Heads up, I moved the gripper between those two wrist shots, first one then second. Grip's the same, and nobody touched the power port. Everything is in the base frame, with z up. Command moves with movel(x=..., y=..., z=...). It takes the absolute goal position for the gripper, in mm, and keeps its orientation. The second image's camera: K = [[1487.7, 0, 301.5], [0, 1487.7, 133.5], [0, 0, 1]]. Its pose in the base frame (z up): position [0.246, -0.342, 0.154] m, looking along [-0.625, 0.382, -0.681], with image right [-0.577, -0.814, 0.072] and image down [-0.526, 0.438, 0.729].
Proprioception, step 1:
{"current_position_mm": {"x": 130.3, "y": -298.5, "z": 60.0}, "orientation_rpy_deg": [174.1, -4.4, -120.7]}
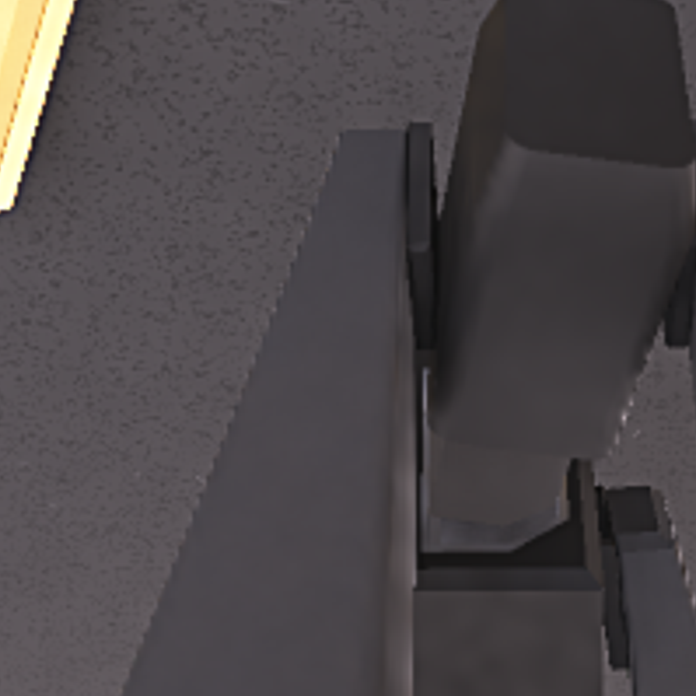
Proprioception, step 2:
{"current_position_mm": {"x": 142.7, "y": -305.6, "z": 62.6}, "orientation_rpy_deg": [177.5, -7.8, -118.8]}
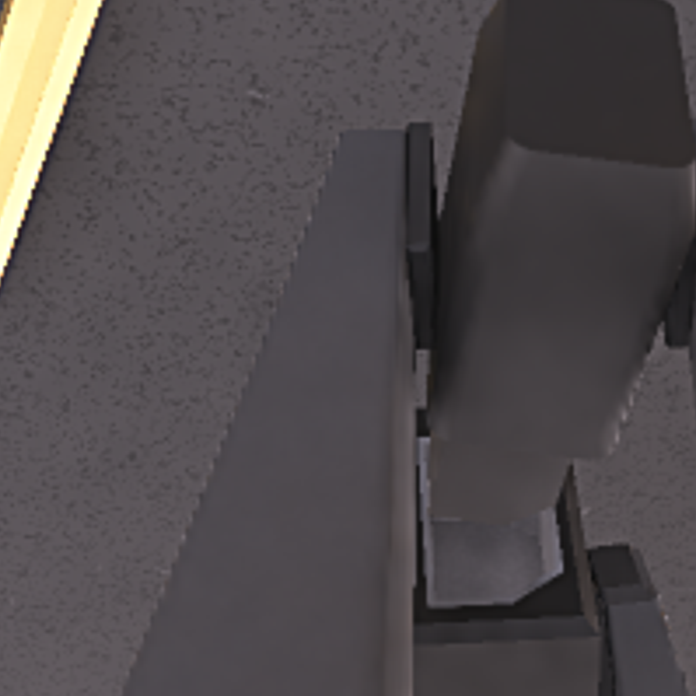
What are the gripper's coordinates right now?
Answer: {"x": 142.7, "y": -305.6, "z": 62.6}

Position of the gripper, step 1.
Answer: {"x": 130.3, "y": -298.5, "z": 60.0}
